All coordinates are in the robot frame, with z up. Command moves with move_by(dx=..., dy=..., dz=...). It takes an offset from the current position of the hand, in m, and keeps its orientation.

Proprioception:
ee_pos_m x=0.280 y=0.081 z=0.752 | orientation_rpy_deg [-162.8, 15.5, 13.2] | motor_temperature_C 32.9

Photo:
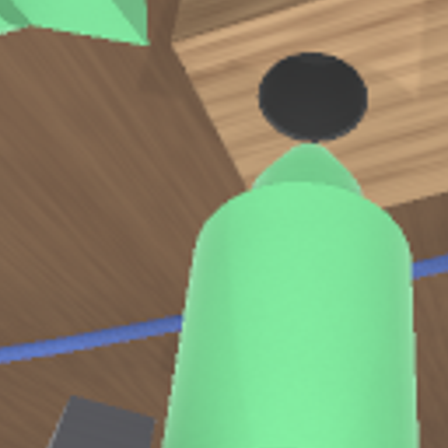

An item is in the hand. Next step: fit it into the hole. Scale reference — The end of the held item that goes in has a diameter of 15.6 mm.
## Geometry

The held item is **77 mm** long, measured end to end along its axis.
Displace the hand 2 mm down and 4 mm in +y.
move_by(dx=0.000, dy=0.004, dz=-0.002)
